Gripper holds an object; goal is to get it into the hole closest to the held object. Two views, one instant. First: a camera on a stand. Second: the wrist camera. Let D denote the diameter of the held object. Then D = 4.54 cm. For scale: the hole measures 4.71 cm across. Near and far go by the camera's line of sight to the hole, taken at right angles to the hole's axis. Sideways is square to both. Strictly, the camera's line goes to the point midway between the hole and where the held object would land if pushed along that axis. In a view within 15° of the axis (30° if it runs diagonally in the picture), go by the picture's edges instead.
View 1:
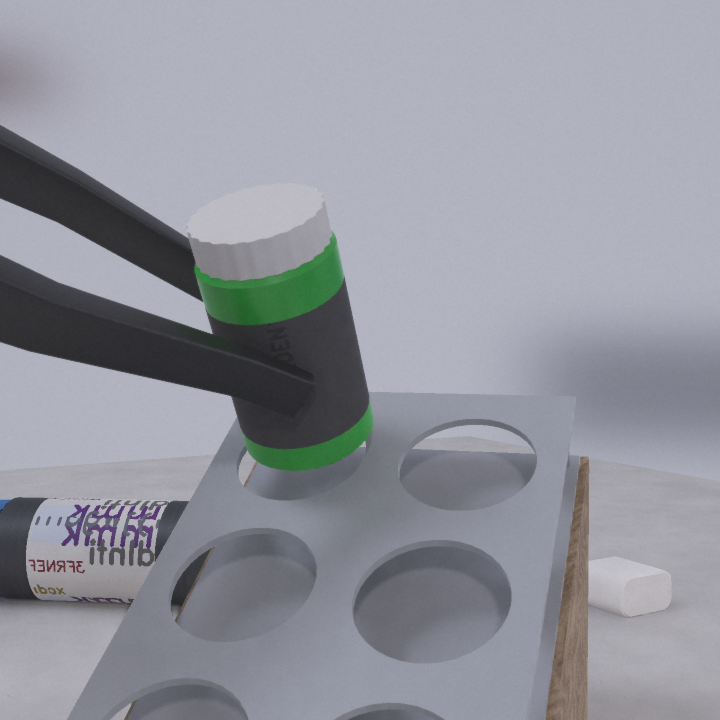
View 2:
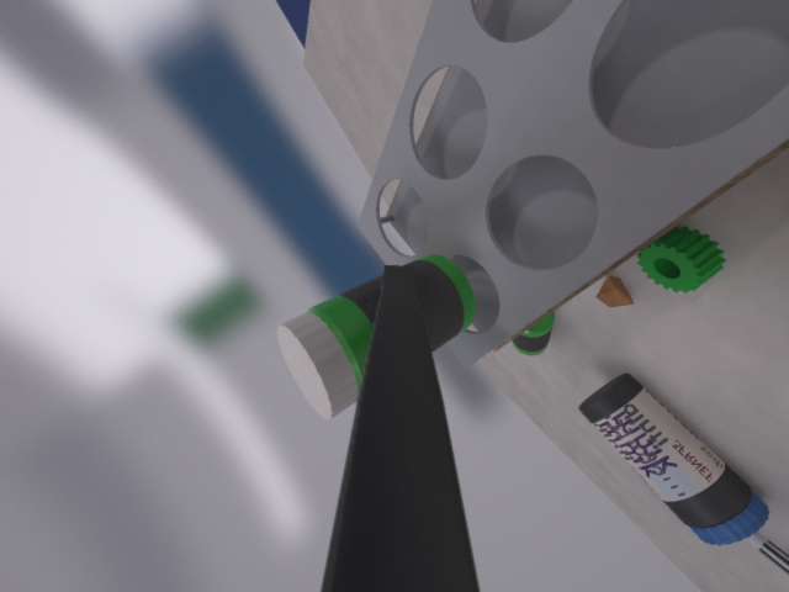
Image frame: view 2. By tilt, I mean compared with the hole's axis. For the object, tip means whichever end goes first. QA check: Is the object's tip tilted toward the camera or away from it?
The tip is tilted 2° toward the camera.
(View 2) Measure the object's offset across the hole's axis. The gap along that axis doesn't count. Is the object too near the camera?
No
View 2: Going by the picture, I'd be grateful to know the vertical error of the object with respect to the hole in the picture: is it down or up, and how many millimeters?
Up, 6.0 mm
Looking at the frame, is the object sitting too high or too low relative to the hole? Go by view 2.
Too high
